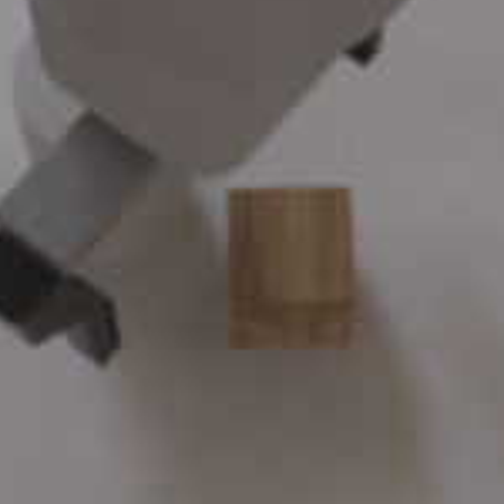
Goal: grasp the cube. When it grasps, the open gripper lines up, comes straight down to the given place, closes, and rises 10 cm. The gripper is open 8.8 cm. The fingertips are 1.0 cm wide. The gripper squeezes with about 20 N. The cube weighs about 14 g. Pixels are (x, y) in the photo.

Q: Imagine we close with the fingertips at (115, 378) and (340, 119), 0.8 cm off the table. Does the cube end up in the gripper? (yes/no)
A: no
